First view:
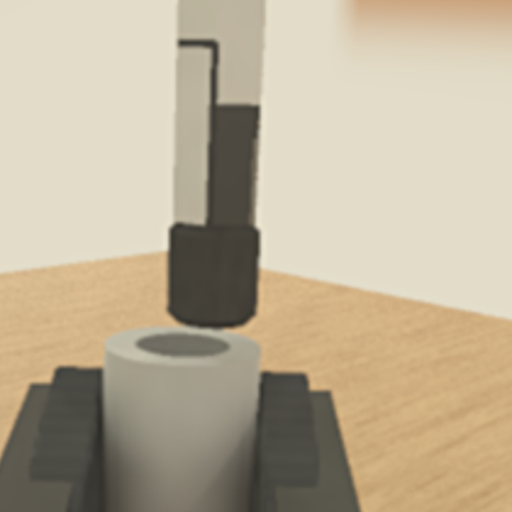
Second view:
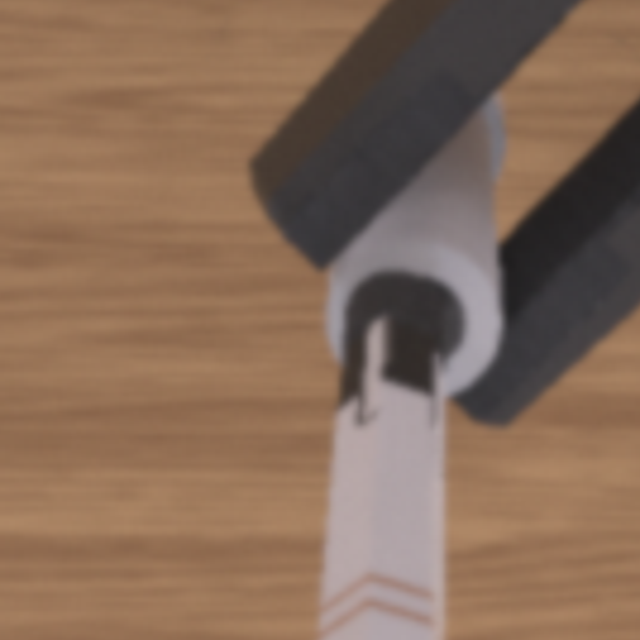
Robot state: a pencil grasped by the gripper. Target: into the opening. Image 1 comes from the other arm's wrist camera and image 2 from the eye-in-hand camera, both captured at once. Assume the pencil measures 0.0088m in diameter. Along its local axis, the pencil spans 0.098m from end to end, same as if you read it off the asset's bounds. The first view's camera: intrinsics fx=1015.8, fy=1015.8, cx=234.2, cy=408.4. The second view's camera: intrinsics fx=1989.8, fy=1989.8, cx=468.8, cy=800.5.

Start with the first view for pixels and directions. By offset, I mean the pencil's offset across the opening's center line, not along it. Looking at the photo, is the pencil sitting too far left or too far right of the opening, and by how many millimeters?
Too far right, 3 mm

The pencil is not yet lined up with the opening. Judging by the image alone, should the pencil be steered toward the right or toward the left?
Toward the left
